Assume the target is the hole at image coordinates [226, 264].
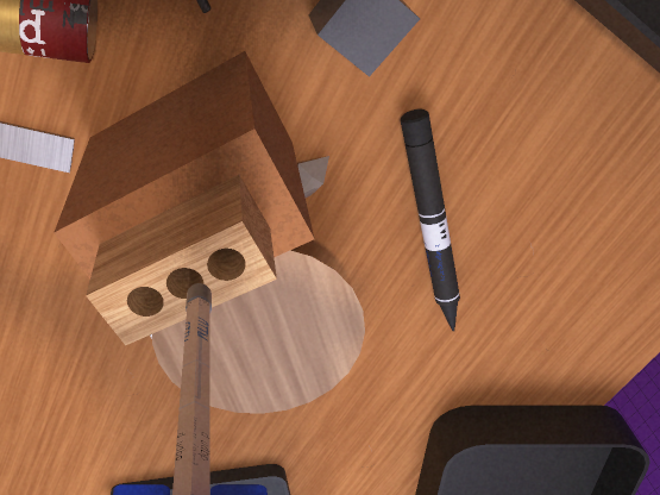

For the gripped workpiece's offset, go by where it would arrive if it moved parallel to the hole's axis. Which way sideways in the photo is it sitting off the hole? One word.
left

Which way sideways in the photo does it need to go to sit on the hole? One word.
right

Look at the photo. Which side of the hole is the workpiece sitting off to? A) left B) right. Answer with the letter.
A

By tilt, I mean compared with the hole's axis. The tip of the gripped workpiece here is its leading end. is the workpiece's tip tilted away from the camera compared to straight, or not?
yes

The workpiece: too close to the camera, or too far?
Too far
